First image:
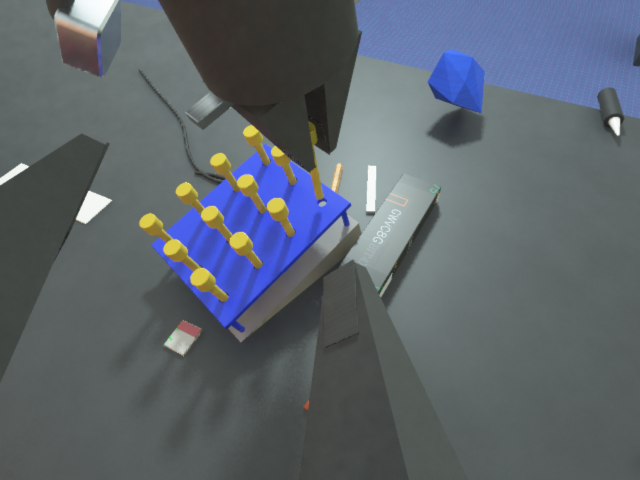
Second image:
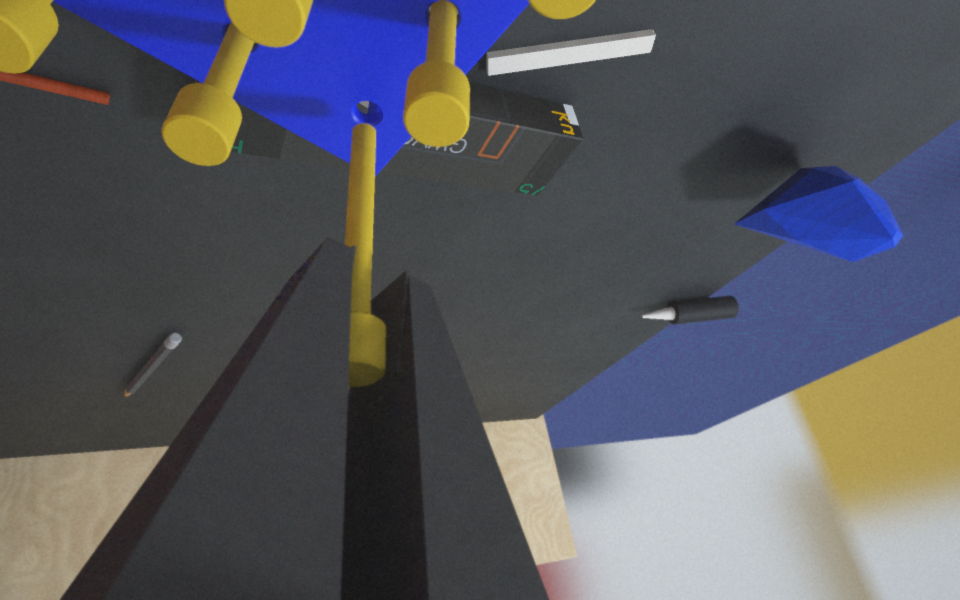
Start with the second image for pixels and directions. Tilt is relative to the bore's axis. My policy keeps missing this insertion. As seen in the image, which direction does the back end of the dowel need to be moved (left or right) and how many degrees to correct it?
Left, 5 degrees
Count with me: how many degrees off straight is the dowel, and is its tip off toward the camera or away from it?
3 degrees, toward the camera.
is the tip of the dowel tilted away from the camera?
no
